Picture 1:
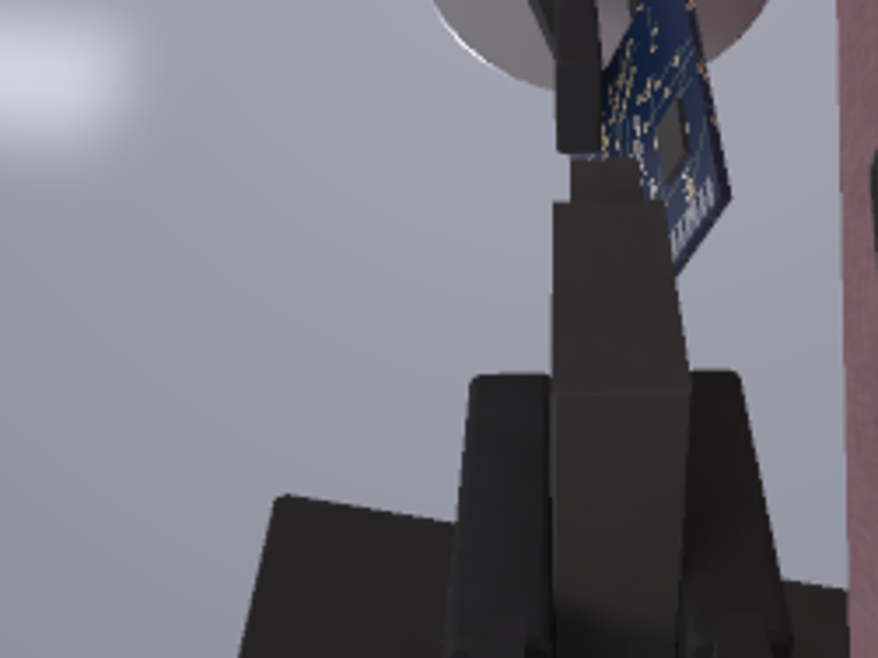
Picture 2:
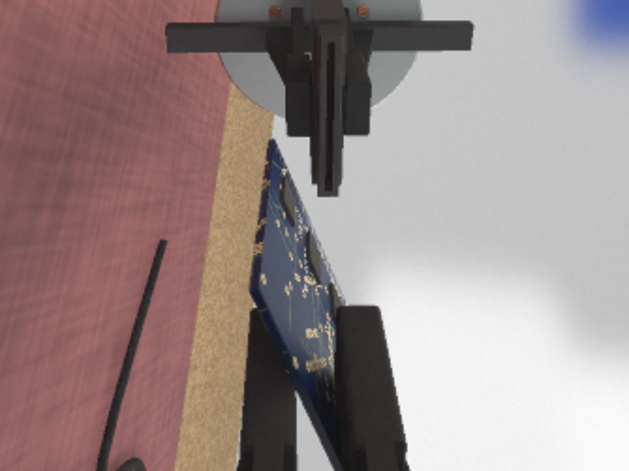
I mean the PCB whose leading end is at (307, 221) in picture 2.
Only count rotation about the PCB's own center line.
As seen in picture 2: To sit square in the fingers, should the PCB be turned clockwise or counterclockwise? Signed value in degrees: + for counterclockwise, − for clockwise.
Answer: -21.4
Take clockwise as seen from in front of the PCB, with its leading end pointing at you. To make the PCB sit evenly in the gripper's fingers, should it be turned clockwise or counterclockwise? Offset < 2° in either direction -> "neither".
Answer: counterclockwise
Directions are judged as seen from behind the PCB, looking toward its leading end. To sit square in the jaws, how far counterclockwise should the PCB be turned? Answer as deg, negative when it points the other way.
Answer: -21.4
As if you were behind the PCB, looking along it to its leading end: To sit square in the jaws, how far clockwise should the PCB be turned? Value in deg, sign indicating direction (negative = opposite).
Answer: 21.4
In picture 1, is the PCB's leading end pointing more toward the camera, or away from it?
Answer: toward
